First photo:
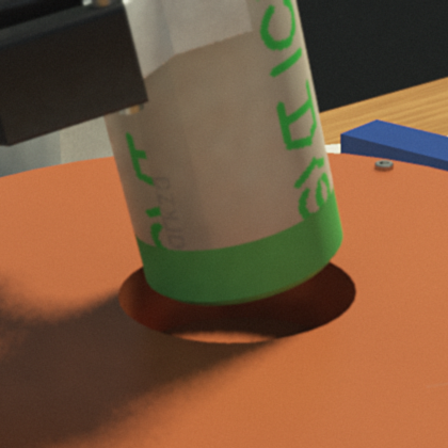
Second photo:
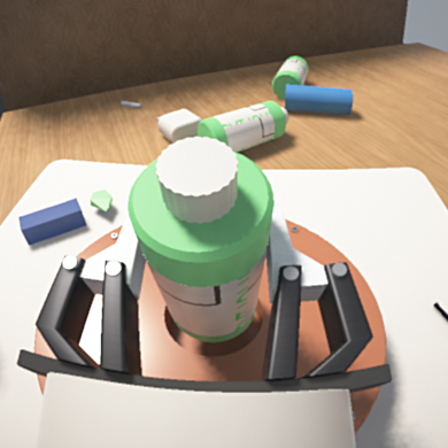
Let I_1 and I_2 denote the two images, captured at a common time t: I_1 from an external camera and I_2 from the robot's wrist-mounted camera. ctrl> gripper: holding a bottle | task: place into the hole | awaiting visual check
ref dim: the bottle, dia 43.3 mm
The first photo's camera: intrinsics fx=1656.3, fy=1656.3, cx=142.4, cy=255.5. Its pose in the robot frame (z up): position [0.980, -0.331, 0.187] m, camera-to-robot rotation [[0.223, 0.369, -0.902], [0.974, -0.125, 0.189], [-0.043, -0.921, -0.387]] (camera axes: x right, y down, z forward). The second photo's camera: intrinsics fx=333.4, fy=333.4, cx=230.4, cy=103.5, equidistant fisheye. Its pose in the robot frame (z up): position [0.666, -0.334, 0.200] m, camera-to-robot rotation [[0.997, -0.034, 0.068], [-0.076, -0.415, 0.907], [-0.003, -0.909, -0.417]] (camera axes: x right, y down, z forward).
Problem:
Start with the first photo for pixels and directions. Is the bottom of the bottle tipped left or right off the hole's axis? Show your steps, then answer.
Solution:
Bottom at (245, 260)
30 mm back along its center line: (215, 133)
If it were straight, that would be at (242, 128)
The difference has a component of 27.2 px left
At about 4.82 px/mm, that's 27.2 / 4.82 = 5.6 mm
Its top leans asin(5.6 / 30) = 11° that way, so its bottom points right
So: right
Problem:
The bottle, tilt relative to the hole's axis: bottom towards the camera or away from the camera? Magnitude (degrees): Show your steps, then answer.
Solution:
If it were straight, the bottle would be seen about 67° from end-on
It's seen about 65° from end-on
Its top leans 67 - 65 = 2° towards the camera, so its bottom points away from the camera
So: 2° away
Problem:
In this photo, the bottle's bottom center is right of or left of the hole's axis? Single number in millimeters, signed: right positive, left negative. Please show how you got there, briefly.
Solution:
Bottom at (245, 260), hole at (236, 290)
Gap along the axis ≈ 6.8 mm
Pushed straight in, it lands at (245, 289)
Its miss has a component of 9.1 px right
Scale that way ≈ 4.63 px/mm
Offset = 9.1 / 4.63 = 2.0 mm
So: 2.0
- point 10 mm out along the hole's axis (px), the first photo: (235, 248)
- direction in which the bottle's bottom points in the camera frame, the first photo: [0.23, 0.88, 0.41]
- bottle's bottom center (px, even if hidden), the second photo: (213, 303)
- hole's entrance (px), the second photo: (213, 313)
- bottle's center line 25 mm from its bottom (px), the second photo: (210, 285)
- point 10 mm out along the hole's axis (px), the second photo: (212, 303)
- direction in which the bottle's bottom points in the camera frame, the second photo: [0.00, 0.81, 0.58]
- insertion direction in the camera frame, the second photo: [0.00, 0.91, 0.42]
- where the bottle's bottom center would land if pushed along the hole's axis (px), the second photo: (213, 310)
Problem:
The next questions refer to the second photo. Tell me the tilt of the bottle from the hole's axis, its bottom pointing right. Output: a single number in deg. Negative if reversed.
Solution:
1
